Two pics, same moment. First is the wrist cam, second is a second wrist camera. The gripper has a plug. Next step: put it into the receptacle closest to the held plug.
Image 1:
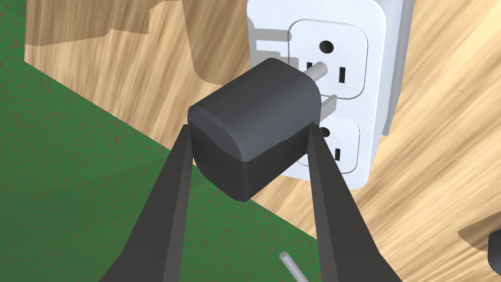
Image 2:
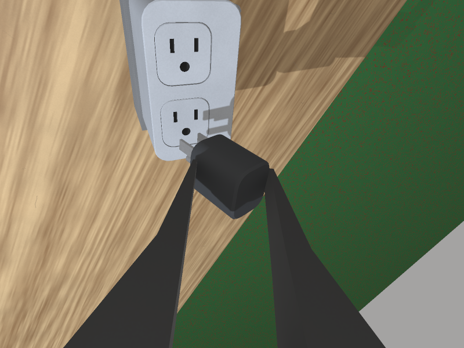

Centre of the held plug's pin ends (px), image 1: [321, 81]
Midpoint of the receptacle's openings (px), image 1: [326, 61]
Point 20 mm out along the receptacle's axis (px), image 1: [310, 90]
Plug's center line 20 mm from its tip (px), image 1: [281, 110]
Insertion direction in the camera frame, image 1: [0.37, -0.63, 0.68]
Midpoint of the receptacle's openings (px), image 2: [186, 123]
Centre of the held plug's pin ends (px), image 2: [188, 148]
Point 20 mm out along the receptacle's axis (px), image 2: [195, 140]
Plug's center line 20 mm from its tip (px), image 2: [212, 164]
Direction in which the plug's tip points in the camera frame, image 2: [-0.71, -0.48, 0.52]
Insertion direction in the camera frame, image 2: [-0.37, -0.61, 0.70]
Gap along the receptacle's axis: 20.0 mm
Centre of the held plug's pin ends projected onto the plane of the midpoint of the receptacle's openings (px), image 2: [180, 130]
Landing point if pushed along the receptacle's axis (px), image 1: [336, 51]

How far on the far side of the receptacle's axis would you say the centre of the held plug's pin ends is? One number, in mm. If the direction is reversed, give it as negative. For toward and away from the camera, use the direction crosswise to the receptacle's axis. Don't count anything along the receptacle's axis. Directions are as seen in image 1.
-5.6

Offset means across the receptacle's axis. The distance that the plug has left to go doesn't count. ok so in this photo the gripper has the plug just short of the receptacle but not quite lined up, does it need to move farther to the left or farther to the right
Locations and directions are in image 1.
farther to the left

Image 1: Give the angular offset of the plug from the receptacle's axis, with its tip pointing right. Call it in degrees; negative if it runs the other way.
+21

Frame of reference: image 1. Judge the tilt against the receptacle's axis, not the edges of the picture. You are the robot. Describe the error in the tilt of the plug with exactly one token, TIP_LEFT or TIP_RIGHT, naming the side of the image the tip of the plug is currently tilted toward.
TIP_RIGHT

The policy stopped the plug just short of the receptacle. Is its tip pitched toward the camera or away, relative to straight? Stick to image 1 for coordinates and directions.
Its tip is pitched toward the camera.

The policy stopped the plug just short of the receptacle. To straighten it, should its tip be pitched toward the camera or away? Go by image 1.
Its tip should be pitched away from the camera.

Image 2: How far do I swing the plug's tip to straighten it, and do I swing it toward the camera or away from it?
8°, away from the camera
